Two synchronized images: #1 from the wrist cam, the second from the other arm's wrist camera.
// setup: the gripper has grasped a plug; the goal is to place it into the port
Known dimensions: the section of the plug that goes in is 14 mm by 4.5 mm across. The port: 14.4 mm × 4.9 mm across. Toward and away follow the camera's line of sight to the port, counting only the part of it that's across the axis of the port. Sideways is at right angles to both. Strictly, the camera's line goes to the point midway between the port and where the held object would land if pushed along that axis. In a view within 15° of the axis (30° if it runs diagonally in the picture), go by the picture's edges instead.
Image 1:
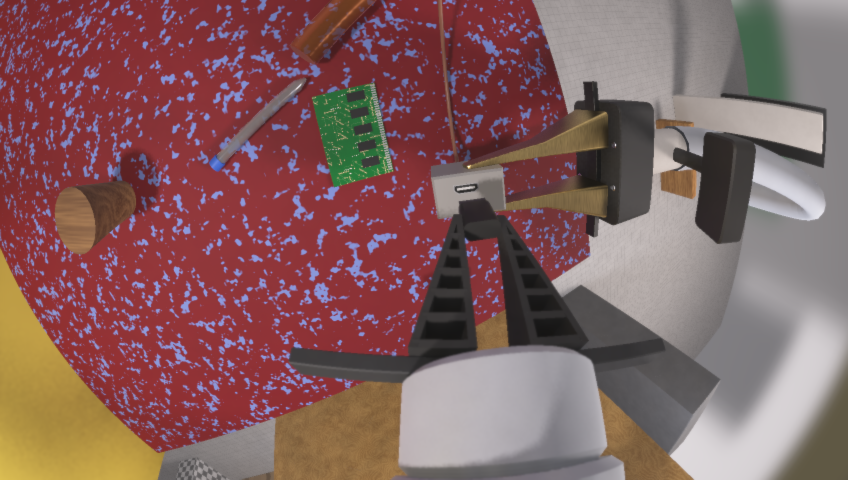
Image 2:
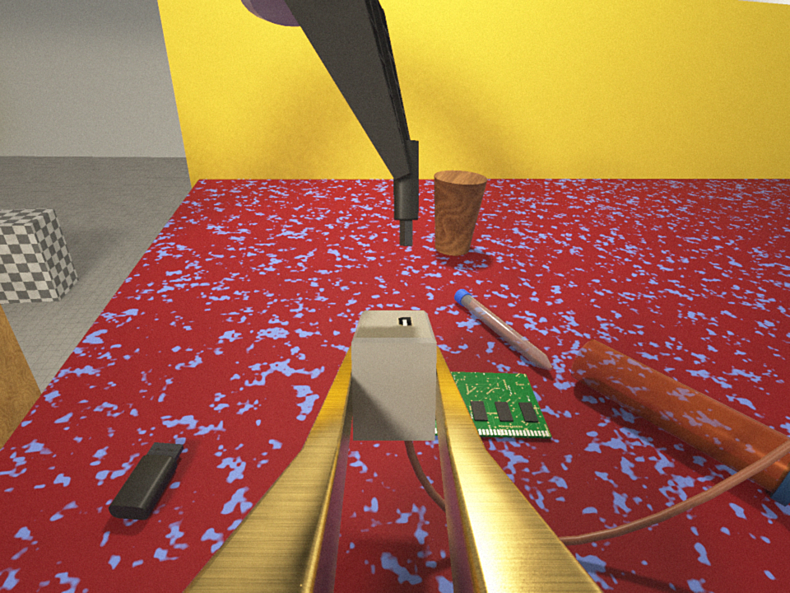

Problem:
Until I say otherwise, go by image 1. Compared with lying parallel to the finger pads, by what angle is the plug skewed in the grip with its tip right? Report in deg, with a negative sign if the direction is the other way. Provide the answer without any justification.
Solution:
0
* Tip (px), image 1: (472, 203)
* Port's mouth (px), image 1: (466, 188)
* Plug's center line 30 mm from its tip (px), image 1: (480, 225)
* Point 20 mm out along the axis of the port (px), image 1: (470, 198)
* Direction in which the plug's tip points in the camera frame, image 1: [0.01, -0.43, 0.90]
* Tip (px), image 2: (405, 244)
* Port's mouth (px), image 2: (404, 321)
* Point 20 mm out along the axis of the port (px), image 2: (405, 268)
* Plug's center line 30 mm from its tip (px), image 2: (405, 159)
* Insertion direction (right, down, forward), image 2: [0.00, 0.98, 0.18]
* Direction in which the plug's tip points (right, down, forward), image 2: [0.00, 0.98, 0.18]
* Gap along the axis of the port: 28.7 mm
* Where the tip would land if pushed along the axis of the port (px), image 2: (405, 321)
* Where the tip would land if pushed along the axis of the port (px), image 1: (466, 188)

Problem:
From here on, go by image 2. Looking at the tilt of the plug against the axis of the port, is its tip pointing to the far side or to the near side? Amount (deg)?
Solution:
0°
